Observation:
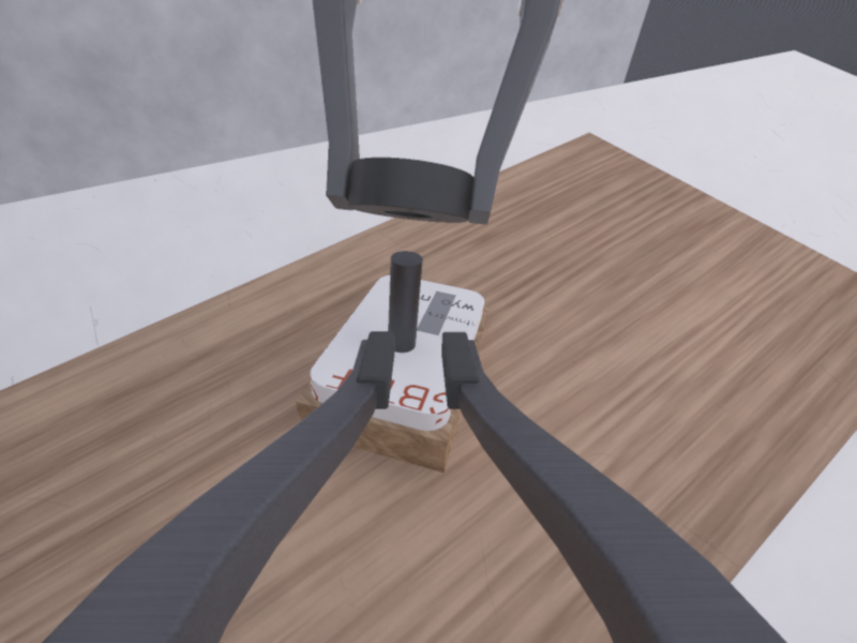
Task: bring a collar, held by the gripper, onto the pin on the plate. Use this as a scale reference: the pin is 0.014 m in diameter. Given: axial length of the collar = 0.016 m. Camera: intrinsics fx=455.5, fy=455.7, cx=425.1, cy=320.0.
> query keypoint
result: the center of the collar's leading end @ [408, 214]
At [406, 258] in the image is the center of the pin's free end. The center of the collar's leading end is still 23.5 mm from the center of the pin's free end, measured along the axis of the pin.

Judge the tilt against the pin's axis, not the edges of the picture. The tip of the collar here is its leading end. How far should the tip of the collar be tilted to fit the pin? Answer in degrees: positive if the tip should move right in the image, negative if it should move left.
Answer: +2.5°

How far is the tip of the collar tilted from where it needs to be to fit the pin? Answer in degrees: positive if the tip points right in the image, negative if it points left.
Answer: -2.5°
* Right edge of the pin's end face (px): [422, 259]

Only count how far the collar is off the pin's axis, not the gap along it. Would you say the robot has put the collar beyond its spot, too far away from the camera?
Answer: No
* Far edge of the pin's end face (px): [407, 251]
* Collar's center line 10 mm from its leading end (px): [411, 188]

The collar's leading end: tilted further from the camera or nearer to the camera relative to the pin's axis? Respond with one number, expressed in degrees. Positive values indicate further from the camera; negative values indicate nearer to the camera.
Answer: -27.2
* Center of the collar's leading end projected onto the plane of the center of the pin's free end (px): [405, 268]
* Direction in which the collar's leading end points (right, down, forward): [-0.11, 0.99, 0.13]
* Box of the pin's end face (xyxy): [390, 250, 422, 266]
